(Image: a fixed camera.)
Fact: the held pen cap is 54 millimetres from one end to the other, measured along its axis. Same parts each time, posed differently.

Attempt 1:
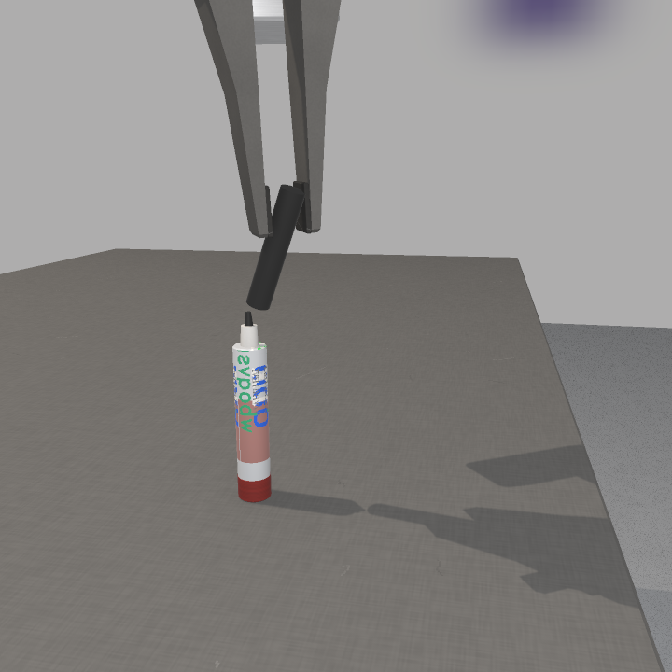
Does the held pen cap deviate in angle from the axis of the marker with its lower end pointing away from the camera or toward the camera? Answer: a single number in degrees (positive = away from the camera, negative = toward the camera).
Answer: 14

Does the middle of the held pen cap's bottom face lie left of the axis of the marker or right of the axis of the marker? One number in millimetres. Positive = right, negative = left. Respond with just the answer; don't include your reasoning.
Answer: 4.3

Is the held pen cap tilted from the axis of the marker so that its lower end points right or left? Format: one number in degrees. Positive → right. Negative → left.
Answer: -17
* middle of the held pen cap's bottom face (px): (257, 304)
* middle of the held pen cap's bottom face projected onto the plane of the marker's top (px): (258, 311)
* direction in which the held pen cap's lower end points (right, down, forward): [-0.32, 0.86, 0.40]
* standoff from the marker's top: 3.0 mm

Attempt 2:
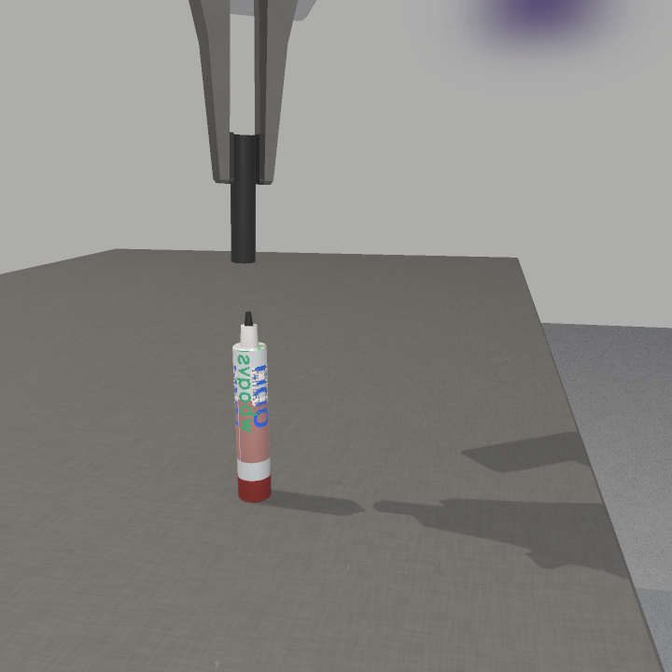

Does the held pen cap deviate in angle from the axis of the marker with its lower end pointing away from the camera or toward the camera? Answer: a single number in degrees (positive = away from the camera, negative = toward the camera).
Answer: 0

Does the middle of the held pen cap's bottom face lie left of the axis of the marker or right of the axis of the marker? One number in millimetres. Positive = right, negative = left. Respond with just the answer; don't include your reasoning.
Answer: -1.4

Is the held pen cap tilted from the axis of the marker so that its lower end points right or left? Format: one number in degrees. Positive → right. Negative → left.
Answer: -2
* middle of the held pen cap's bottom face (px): (243, 261)
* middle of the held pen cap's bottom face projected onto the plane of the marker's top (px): (245, 308)
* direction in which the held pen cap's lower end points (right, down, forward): [-0.03, 0.97, 0.23]
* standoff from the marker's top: 21.4 mm

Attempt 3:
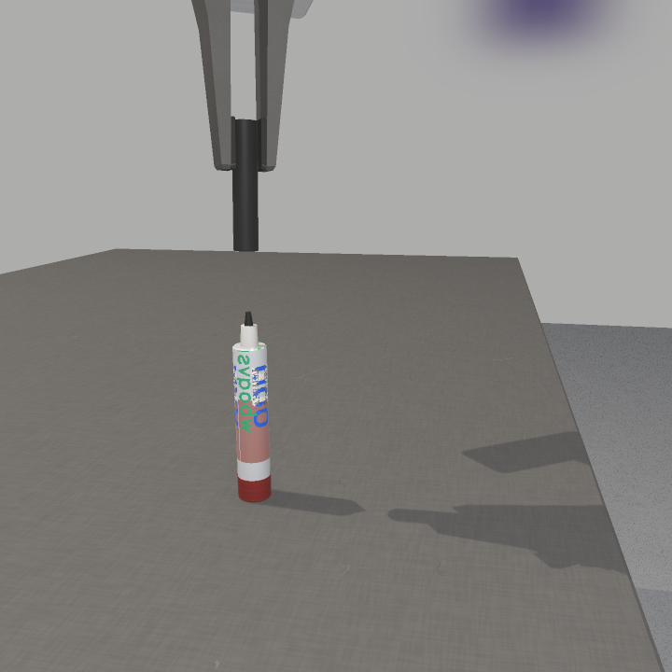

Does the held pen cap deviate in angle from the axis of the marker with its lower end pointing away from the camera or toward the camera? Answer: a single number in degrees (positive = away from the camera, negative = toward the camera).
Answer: -3

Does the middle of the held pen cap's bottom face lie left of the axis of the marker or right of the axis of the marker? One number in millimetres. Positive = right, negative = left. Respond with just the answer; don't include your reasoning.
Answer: -0.1

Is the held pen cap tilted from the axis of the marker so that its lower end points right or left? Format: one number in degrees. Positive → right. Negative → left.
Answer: -1
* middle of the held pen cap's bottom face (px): (245, 250)
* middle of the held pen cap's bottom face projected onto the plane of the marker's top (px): (248, 311)
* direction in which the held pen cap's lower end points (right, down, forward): [-0.01, 0.98, 0.18]
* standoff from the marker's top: 27.2 mm

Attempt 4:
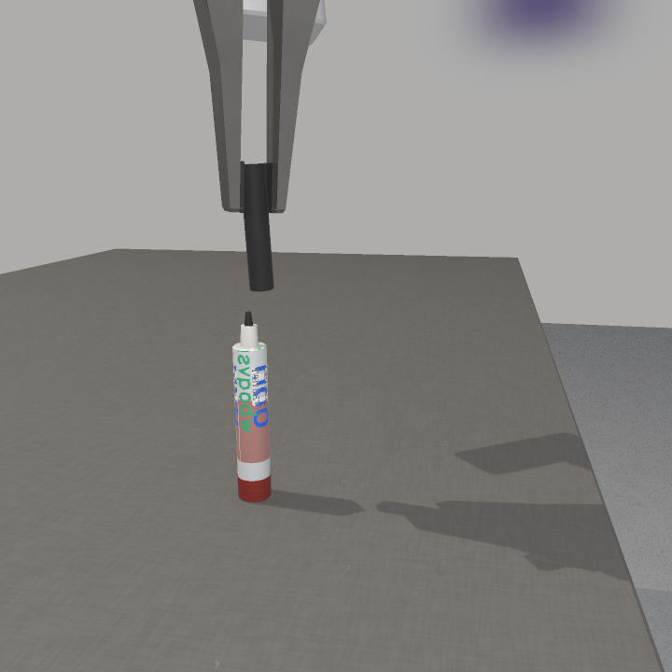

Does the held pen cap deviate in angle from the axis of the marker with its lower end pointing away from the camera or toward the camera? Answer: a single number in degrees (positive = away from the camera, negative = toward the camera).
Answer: 1

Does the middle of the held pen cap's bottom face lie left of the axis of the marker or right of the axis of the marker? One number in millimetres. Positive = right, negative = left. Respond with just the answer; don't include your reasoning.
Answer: 6.4

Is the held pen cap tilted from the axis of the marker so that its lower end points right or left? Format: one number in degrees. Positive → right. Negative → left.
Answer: 3
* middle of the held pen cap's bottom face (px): (261, 289)
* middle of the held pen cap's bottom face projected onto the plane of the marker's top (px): (262, 310)
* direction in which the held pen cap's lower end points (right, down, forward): [0.05, 0.96, 0.26]
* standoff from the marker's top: 9.5 mm

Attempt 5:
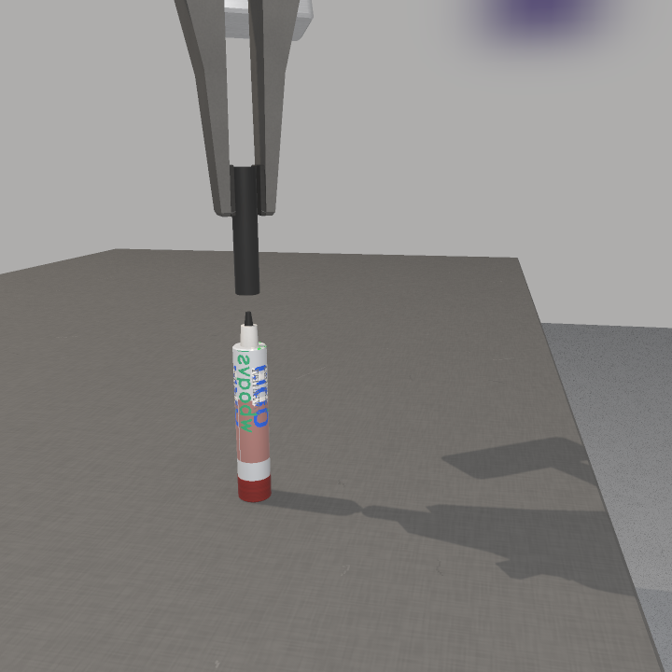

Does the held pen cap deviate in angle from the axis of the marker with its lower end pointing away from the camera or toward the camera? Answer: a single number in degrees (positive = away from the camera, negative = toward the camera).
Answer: 0

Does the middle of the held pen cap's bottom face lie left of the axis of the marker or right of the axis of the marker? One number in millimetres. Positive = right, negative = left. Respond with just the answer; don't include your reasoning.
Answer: 0.0

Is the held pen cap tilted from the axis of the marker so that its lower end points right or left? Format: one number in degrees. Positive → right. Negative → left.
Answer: 0
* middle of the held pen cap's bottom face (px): (247, 293)
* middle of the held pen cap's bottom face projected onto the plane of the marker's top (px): (248, 311)
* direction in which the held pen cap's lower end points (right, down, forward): [0.00, 0.97, 0.24]
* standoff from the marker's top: 8.4 mm

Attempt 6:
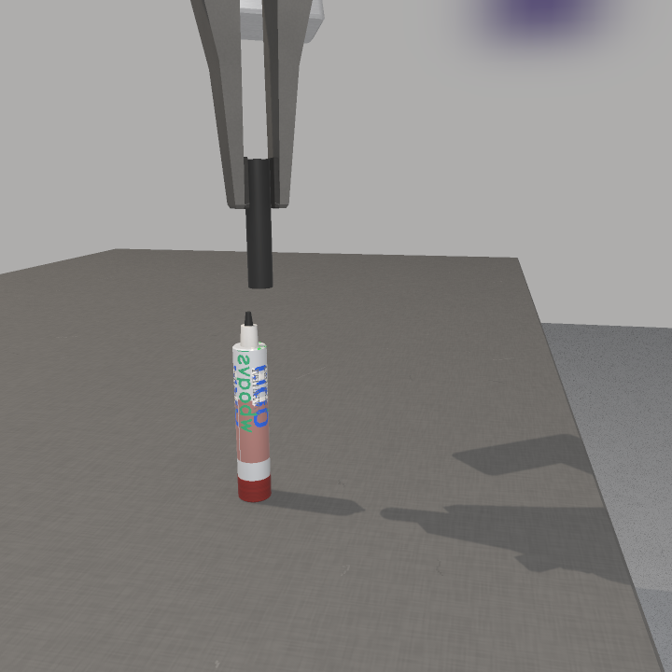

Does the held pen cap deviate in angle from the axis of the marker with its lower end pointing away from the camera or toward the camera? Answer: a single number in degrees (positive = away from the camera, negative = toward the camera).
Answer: -2

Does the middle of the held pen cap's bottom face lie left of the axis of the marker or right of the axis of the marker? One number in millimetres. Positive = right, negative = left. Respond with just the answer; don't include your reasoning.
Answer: 5.8

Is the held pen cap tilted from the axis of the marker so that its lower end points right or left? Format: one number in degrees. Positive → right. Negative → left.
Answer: 0
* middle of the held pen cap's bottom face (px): (260, 287)
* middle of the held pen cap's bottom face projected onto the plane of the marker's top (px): (261, 312)
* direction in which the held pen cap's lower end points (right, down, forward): [0.01, 0.98, 0.20]
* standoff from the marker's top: 11.3 mm

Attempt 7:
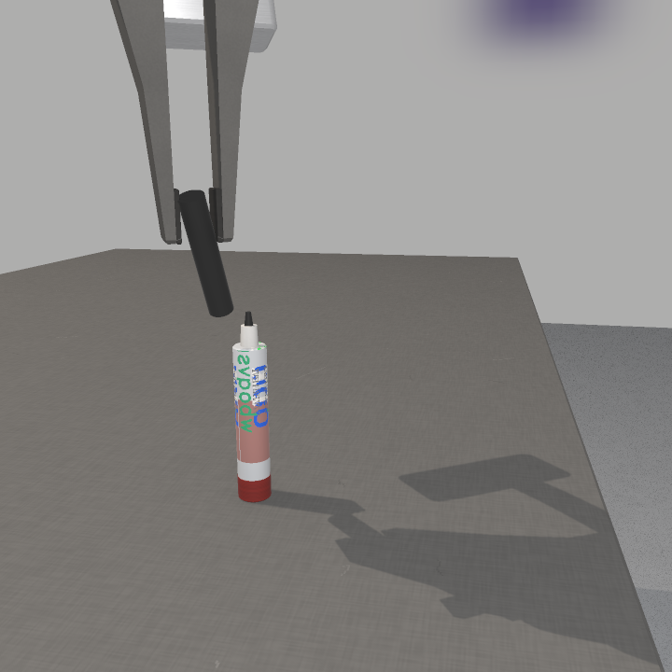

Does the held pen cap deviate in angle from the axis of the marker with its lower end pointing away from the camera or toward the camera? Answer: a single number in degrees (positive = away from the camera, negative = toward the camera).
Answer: 23

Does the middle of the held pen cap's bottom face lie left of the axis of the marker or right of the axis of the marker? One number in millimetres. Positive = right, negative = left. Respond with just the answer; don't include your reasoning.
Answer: -11.6

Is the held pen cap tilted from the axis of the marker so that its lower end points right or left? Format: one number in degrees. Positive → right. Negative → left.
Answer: 10
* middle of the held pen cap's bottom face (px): (221, 310)
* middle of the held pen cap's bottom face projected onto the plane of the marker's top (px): (221, 315)
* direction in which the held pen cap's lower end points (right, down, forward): [0.11, 0.78, 0.61]
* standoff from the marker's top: 2.3 mm

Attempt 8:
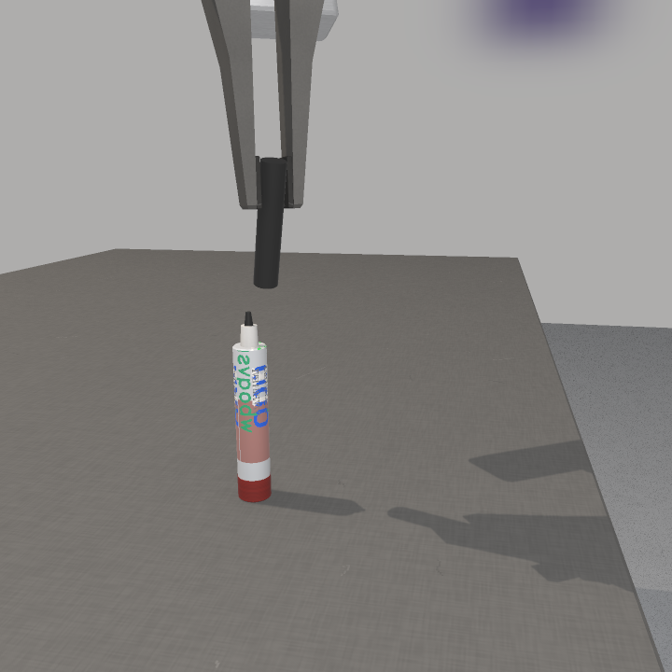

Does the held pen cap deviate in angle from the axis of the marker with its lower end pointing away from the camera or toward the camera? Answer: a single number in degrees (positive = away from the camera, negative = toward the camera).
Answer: 14

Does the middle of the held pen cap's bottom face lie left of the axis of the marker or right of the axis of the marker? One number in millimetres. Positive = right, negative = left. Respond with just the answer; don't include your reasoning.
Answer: 8.0

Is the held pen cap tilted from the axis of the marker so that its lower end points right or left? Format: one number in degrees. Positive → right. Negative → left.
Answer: -5
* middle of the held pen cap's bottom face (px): (265, 284)
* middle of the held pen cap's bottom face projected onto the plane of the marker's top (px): (266, 311)
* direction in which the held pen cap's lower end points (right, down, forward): [-0.11, 0.89, 0.45]
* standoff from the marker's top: 12.5 mm
